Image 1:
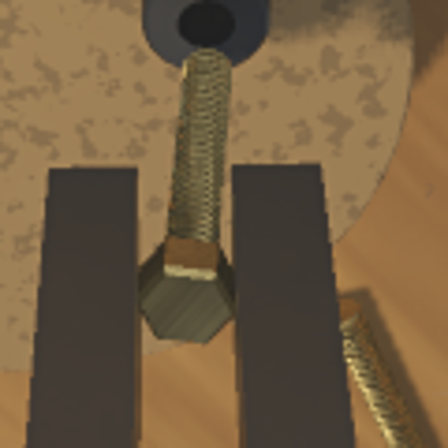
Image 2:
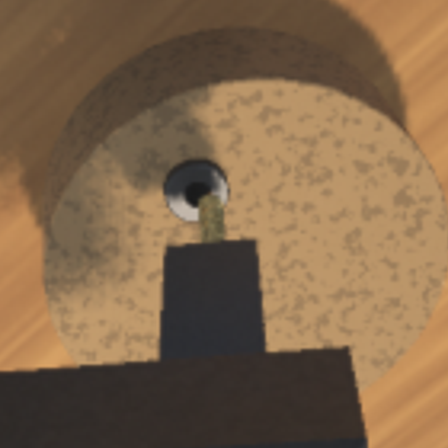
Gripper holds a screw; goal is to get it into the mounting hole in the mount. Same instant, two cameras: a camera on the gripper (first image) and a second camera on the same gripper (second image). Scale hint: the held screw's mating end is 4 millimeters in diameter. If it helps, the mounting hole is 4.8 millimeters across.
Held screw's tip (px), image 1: (208, 68)
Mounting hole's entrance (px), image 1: (206, 24)
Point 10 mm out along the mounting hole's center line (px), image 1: (209, 98)
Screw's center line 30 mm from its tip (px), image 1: (187, 284)
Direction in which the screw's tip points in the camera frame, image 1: [0.13, -0.50, 0.86]
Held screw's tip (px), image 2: (210, 203)
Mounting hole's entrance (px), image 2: (197, 194)
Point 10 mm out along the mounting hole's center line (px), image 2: (205, 224)
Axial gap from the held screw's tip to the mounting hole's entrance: 3.8 mm
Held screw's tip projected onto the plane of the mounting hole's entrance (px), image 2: (207, 193)
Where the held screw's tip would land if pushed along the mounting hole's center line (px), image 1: (206, 40)
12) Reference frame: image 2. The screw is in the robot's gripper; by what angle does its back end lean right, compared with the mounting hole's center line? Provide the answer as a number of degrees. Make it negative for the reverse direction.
-7
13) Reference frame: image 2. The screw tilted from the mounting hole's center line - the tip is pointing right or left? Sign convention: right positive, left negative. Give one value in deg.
7
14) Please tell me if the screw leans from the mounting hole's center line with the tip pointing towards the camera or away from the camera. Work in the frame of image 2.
Towards
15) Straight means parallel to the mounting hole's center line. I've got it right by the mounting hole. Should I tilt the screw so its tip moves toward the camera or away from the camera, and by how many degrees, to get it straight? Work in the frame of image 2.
Tip away from the camera, 3°
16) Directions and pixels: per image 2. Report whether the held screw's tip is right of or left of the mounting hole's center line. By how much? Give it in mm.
Right, 1.7 mm
